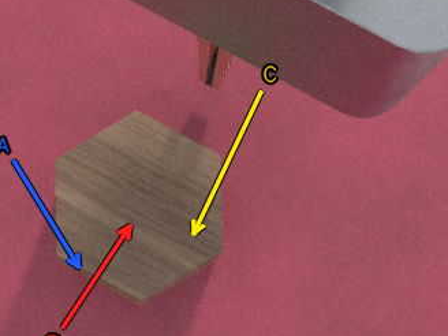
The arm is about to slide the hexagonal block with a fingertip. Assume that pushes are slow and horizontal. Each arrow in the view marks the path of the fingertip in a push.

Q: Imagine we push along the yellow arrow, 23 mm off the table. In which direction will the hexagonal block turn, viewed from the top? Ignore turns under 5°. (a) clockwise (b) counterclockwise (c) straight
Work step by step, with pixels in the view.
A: The push goes from (261, 92) to (193, 233).
In the view, it goes mostly down.
The center of mass is at (138, 212).
The push's line passes right of the center of mass.
Pushing down, right of the center of mass, turns it clockwise.
Answer: a
